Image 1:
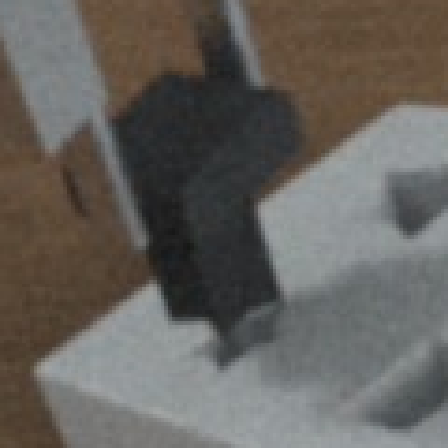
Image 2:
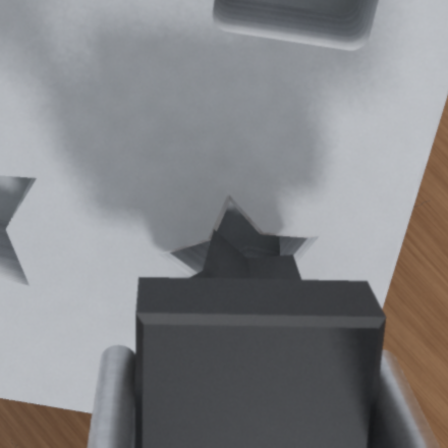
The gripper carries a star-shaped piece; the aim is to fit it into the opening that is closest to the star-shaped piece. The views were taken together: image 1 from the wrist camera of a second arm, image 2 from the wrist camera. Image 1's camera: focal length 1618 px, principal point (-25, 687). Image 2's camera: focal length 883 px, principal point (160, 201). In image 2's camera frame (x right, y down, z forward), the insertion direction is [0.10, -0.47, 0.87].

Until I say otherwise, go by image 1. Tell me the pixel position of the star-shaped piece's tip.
(227, 300)

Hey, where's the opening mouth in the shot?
(236, 333)

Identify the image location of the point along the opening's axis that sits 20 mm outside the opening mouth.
(204, 245)

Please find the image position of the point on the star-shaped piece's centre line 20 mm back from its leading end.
(200, 217)

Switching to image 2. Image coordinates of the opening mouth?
(241, 267)

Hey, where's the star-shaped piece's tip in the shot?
(233, 292)

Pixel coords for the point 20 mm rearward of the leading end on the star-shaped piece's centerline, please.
(242, 349)

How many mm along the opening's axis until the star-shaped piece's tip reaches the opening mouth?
7 mm

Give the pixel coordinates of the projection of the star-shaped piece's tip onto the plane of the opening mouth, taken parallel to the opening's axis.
(234, 269)

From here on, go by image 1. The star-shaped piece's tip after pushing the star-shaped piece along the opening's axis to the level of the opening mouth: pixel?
(238, 330)

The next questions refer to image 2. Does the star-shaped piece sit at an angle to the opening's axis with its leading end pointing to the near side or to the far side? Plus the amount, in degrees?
9.2° to the far side

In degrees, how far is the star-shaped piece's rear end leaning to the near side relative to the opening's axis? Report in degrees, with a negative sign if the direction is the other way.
+9.2

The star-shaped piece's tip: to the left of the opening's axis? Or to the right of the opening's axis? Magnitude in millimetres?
1 mm left

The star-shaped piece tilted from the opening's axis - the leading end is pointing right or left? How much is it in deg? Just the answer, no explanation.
5.2° left

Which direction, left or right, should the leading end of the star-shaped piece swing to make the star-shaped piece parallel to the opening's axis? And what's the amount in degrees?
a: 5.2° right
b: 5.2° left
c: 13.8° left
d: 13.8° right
a

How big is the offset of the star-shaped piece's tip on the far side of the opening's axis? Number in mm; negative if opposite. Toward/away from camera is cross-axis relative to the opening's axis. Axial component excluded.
+1

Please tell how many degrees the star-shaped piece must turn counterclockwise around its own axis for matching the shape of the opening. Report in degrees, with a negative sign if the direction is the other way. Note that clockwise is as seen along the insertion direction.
-6.9
